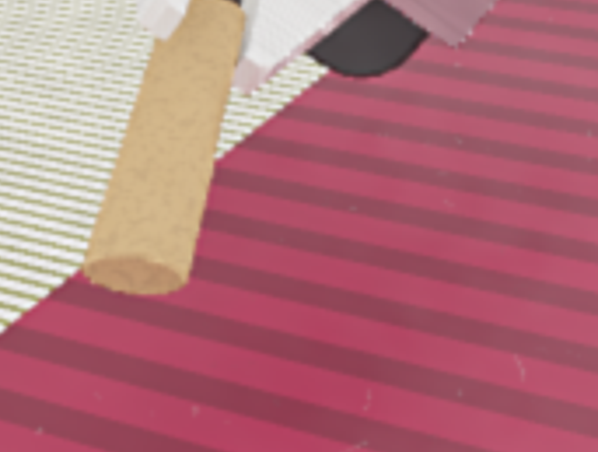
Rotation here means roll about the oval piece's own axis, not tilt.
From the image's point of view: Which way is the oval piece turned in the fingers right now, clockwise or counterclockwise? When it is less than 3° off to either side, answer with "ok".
Counterclockwise
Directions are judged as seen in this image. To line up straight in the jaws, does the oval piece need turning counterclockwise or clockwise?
Clockwise
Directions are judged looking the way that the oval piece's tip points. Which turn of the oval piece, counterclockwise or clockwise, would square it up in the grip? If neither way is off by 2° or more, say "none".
Counterclockwise
